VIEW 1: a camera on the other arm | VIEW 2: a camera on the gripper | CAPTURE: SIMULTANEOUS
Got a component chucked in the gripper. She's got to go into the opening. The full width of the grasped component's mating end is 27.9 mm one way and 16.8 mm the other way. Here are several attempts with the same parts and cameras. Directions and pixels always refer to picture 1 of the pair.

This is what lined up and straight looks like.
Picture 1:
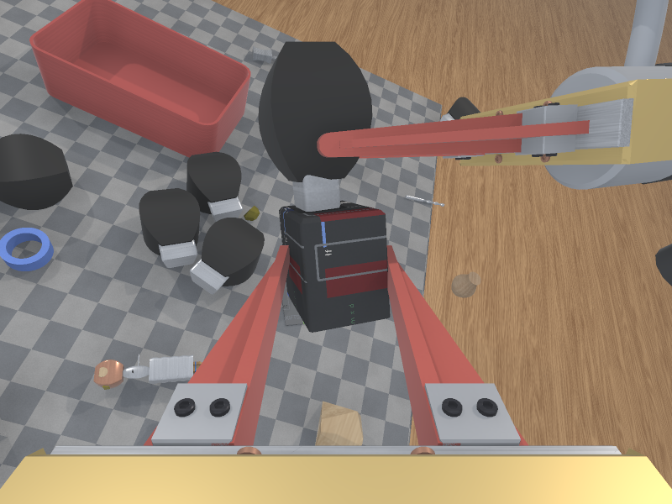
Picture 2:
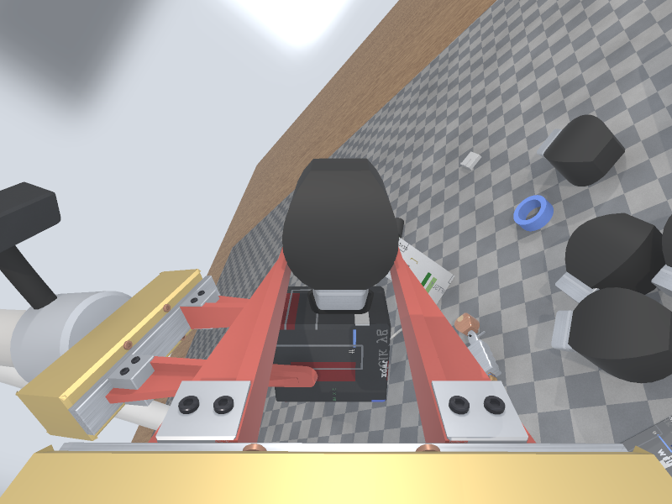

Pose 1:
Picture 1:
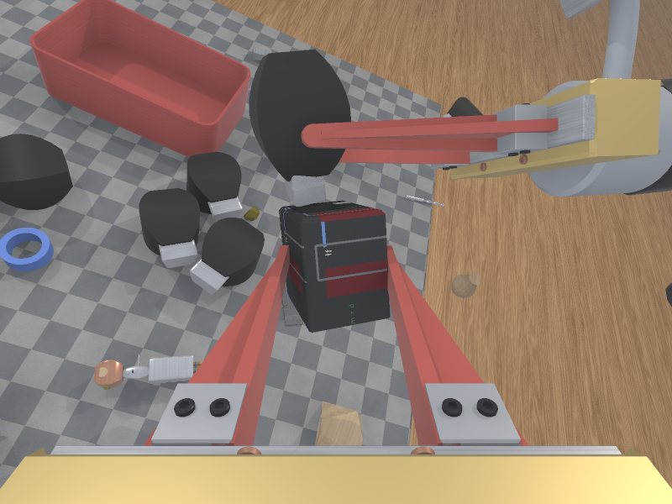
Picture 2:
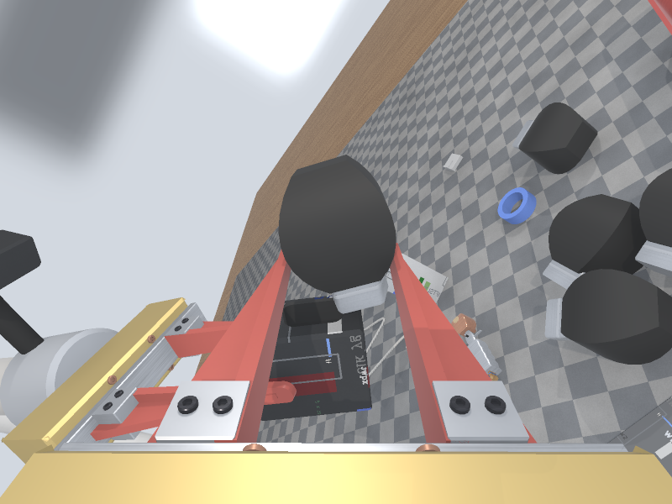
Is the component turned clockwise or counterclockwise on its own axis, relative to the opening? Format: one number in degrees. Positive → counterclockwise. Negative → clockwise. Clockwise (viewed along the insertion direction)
-2

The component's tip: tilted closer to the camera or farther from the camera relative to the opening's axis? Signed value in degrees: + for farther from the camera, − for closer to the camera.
11

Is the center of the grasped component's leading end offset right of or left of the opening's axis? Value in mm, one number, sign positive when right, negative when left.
-5

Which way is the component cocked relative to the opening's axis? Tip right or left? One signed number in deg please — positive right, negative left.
2

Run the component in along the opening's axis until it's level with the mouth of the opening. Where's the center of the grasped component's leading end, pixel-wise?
[307, 203]

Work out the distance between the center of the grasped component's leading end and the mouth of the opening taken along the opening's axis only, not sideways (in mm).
3

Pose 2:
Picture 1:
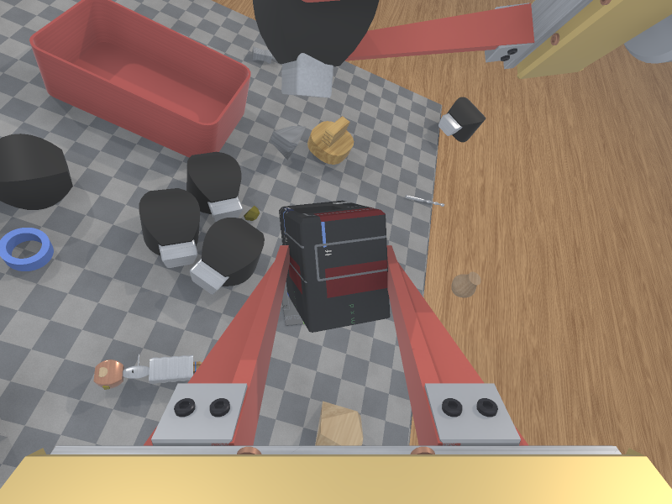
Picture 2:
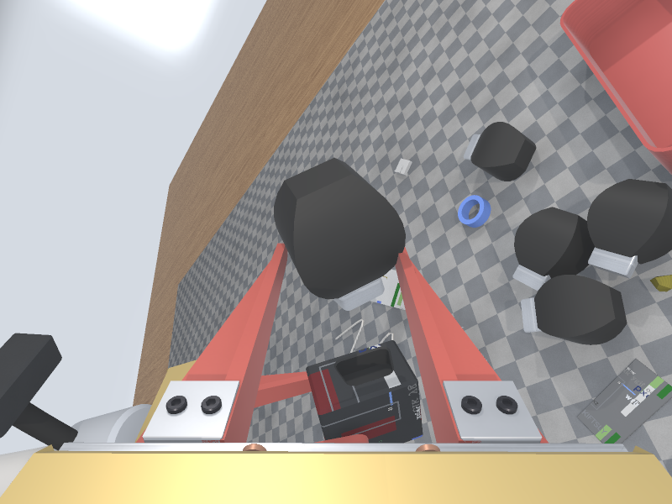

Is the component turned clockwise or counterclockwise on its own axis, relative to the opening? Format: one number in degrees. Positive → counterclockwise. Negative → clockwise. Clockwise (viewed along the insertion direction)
4

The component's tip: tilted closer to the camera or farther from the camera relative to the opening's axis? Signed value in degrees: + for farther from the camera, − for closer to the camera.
8

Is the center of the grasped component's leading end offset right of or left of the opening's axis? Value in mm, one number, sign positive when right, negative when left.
-1

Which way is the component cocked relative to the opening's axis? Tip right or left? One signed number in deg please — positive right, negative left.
-8

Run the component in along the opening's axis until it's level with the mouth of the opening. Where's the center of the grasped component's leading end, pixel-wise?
[315, 207]

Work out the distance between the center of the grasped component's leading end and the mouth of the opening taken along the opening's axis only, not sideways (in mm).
49

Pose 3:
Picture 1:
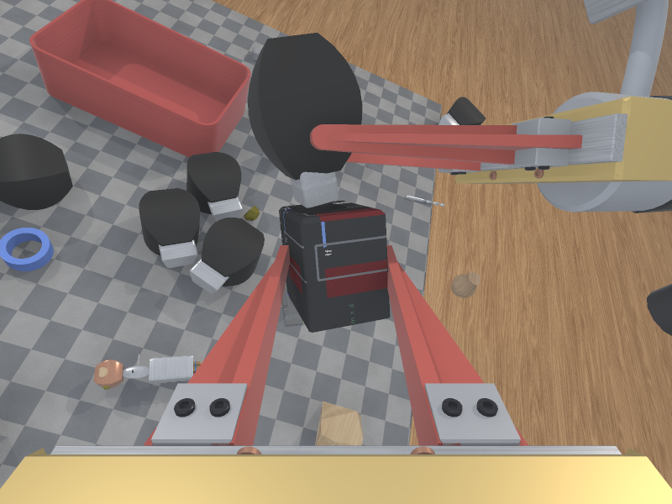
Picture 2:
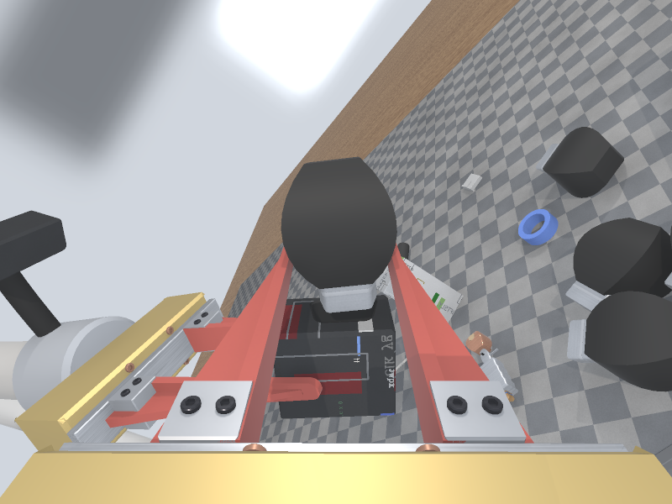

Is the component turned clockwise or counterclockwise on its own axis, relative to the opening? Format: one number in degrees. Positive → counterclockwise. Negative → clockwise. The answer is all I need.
0

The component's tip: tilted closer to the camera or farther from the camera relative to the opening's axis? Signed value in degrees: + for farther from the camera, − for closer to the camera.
5

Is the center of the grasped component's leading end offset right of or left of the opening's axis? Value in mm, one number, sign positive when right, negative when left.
0

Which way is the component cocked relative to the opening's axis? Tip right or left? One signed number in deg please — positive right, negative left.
6

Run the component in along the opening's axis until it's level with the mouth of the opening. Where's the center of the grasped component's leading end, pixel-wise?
[317, 207]

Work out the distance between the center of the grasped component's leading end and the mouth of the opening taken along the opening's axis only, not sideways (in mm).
3

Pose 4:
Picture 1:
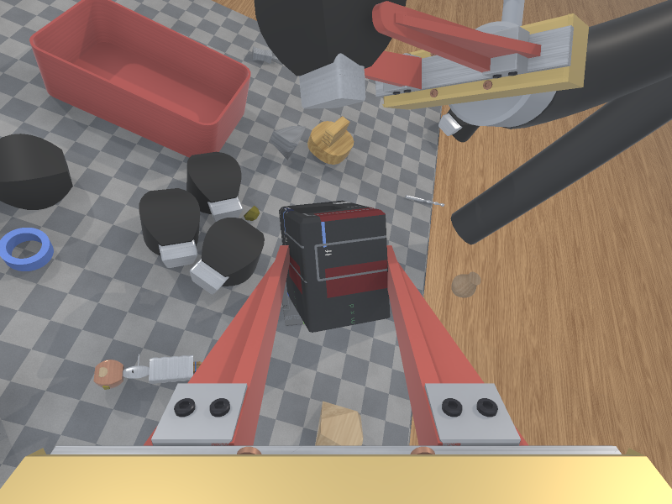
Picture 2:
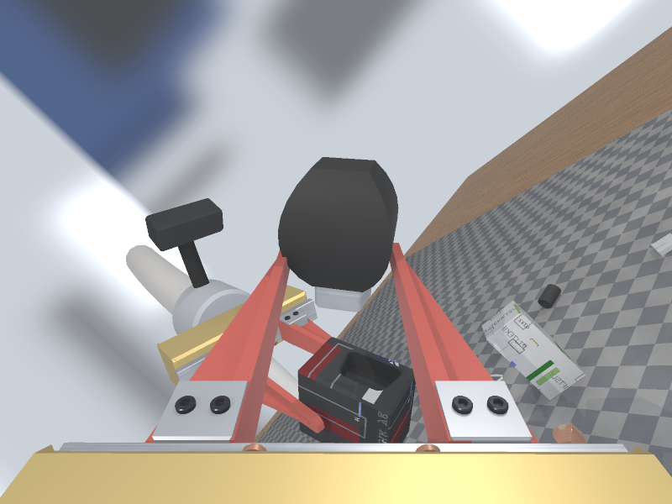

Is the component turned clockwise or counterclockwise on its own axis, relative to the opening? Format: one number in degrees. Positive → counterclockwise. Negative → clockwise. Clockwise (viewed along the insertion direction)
20

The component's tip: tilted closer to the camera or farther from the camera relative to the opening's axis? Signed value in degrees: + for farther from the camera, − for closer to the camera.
0

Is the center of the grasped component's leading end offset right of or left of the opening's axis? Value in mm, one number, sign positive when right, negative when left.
11

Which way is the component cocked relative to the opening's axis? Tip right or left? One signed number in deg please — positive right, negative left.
0

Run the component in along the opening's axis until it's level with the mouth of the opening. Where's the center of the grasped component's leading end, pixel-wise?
[342, 208]

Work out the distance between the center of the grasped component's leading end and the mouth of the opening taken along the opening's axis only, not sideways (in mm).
43
